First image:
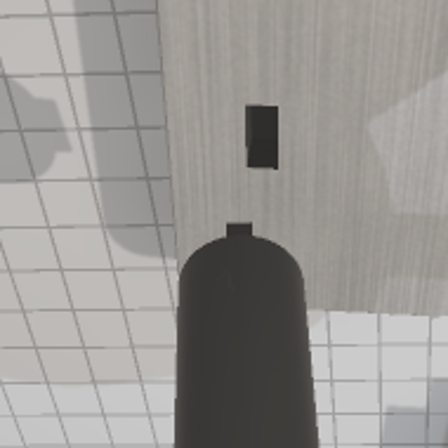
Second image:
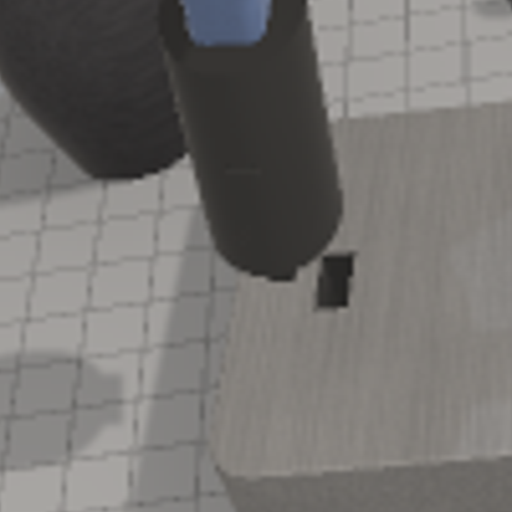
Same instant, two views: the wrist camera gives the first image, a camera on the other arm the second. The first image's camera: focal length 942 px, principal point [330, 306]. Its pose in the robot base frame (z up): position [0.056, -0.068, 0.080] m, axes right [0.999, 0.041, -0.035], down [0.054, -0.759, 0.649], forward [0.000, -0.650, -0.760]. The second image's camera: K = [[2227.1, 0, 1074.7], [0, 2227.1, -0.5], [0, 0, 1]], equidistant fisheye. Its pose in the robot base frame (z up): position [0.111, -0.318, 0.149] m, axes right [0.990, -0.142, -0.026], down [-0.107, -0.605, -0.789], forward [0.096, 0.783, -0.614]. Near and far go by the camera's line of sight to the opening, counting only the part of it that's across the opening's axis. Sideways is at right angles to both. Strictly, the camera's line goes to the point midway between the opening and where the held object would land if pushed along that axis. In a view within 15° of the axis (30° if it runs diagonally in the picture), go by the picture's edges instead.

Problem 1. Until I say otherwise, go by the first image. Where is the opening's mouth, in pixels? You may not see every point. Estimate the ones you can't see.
[261, 137]
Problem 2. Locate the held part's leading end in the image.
[240, 245]
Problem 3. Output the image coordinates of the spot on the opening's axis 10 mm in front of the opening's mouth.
[254, 180]
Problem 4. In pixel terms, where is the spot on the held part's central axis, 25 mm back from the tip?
[245, 409]
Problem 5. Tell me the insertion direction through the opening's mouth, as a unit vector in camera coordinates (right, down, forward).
[0.04, -0.65, 0.76]
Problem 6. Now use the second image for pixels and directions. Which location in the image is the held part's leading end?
[285, 253]
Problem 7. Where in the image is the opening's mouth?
[334, 280]
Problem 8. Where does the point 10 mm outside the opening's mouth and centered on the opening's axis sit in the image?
[313, 218]
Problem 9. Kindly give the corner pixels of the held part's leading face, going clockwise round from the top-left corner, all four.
[276, 226], [301, 226], [295, 281], [269, 281]
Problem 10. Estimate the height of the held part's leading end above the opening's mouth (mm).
12.4 mm
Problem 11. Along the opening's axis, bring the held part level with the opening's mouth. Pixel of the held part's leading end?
[313, 332]
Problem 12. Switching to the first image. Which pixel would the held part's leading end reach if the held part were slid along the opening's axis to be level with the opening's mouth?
[250, 189]
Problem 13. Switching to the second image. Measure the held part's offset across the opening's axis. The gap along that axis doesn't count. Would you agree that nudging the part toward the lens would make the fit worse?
Yes
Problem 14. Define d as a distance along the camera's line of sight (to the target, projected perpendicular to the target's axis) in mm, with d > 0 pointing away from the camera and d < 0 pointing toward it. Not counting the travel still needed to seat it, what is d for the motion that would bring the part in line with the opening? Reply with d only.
7.1
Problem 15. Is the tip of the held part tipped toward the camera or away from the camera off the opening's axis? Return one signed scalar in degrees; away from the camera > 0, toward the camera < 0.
9.9
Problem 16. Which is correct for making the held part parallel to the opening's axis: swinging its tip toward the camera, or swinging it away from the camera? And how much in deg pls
Toward, 9.9°
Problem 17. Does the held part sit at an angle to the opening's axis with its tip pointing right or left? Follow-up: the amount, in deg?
Left, 4.2°
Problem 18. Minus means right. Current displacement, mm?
4.3 mm
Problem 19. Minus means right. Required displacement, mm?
-4.3 mm
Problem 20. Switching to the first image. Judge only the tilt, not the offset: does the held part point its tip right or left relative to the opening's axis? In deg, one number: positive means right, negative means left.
-8.5
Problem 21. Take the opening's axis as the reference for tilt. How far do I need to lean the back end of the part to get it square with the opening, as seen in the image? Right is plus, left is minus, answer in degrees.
-8.5°
